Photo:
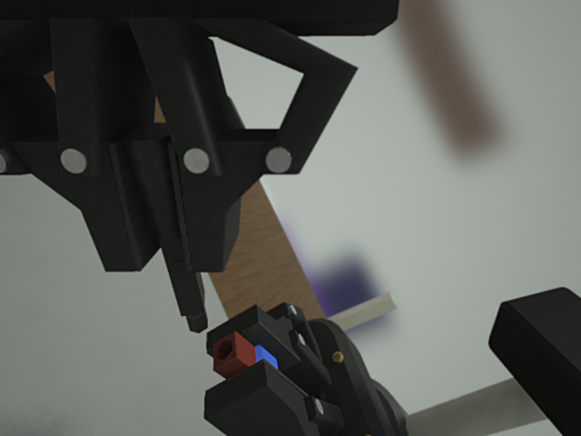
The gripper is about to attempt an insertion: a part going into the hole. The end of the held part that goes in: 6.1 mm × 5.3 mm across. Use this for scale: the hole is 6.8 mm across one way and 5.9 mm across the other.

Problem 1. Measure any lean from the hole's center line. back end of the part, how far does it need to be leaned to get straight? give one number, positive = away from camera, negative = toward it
+20.2°
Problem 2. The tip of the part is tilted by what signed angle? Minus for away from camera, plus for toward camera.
-20.2°
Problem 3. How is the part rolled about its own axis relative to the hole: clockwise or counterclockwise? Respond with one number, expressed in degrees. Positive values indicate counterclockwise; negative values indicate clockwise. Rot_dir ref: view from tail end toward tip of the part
0.8
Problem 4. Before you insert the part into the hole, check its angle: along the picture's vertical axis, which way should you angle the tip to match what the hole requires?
Up
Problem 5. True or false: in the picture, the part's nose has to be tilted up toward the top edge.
True
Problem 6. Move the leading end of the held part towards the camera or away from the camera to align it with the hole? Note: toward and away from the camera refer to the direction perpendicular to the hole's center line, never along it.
towards
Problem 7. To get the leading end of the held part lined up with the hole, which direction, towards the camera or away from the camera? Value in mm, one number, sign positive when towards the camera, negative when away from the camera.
6.3
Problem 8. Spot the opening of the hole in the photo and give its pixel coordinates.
(224, 349)
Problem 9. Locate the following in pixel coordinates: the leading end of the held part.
(199, 325)
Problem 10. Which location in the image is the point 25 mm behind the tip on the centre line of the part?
(183, 263)
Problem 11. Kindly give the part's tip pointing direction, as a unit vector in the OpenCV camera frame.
[0.01, 0.84, 0.55]
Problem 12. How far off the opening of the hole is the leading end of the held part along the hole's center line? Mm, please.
8.5 mm
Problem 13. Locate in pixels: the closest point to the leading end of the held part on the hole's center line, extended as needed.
(206, 336)
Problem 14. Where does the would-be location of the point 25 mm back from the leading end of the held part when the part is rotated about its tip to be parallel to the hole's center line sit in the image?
(137, 278)
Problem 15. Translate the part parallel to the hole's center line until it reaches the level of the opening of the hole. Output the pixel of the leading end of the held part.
(216, 338)
